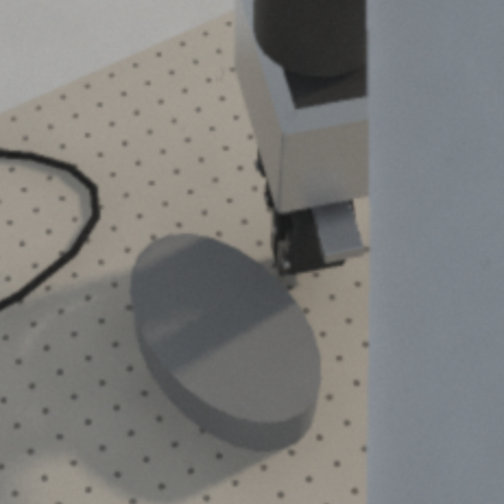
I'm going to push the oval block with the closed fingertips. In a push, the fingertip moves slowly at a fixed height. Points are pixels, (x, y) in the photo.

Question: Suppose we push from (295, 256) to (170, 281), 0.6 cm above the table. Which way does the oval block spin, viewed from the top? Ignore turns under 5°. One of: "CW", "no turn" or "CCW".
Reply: CCW
